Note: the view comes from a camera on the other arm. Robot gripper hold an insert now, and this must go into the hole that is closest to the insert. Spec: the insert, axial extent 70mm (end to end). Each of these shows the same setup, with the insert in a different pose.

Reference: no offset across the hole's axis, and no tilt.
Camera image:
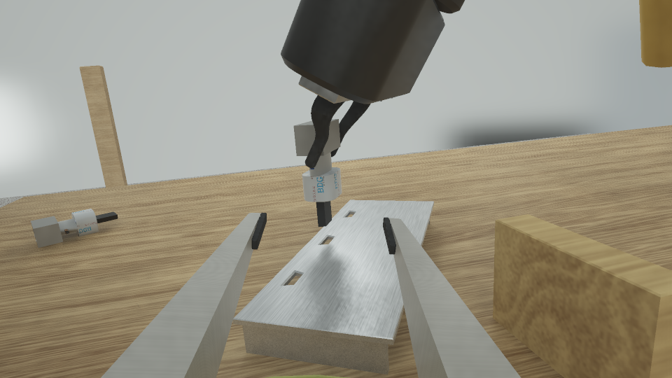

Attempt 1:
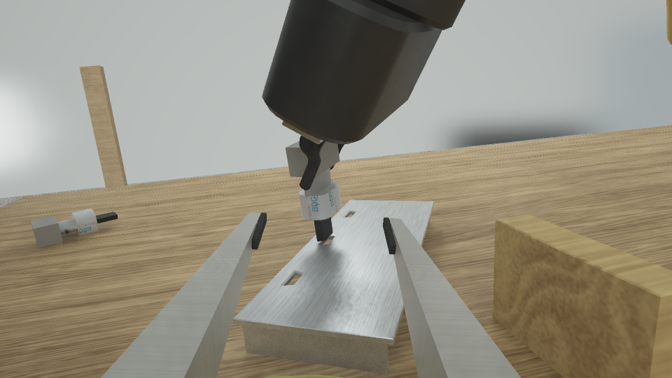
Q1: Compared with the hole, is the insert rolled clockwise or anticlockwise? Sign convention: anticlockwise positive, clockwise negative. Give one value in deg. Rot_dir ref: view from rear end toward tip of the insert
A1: -9

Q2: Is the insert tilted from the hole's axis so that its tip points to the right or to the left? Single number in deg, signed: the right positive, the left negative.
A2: 3

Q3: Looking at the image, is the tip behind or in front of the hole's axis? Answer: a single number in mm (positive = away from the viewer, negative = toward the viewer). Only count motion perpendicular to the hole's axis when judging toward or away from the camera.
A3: 2.0
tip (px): (325, 236)
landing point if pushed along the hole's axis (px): (326, 239)

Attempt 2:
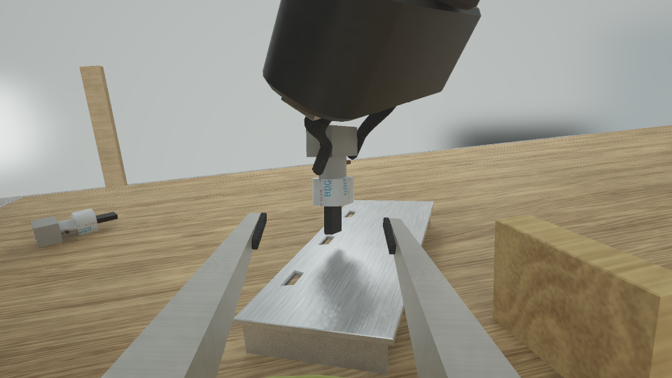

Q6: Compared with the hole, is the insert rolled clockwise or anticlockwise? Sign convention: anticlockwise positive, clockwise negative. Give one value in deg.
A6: -11

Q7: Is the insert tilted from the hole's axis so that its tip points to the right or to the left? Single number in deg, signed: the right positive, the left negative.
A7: -4

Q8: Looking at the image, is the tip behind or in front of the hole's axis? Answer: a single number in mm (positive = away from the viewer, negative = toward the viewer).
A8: -13.2
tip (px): (333, 232)
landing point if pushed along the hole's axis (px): (334, 246)

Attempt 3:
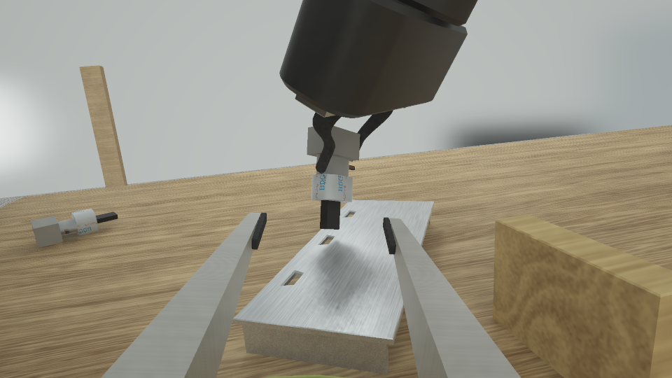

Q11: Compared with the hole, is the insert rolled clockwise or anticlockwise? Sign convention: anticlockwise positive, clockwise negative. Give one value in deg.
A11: -24

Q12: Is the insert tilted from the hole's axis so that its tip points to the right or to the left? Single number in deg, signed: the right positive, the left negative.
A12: -7

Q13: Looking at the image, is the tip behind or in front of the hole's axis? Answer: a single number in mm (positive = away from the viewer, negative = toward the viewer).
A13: -1.0
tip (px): (330, 229)
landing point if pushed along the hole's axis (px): (331, 240)

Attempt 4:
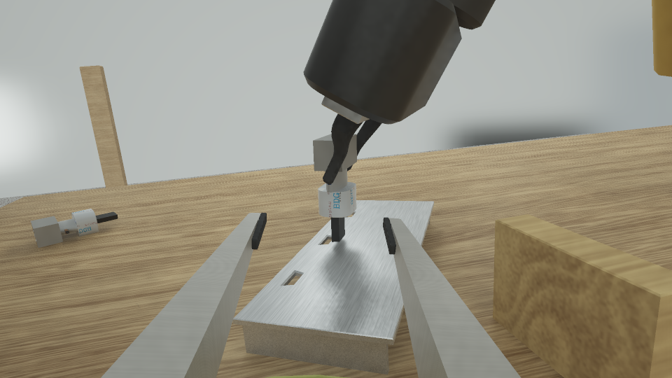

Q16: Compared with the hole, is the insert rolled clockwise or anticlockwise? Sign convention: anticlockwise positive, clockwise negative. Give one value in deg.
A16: 0

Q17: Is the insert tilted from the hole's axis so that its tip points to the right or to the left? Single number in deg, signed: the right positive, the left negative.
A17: -2

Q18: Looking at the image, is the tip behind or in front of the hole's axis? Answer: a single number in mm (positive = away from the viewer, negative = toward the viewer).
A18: -4.8
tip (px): (338, 238)
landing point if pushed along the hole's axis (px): (339, 241)

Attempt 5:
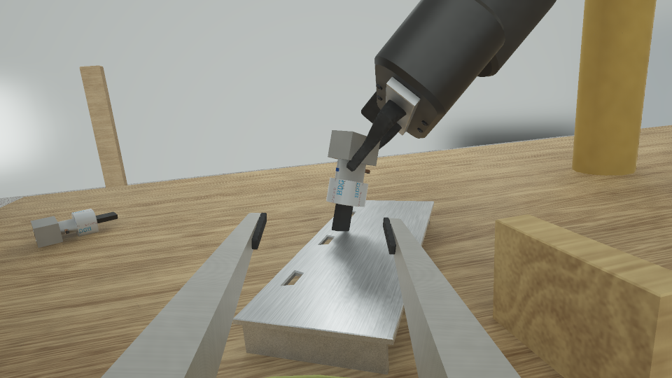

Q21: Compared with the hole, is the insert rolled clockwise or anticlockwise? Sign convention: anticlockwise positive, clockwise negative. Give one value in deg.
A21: -21

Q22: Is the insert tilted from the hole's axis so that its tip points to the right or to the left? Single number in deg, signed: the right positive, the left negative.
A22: -14

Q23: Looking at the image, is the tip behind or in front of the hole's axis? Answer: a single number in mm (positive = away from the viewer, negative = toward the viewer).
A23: 9.4
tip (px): (341, 230)
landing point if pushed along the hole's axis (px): (341, 234)
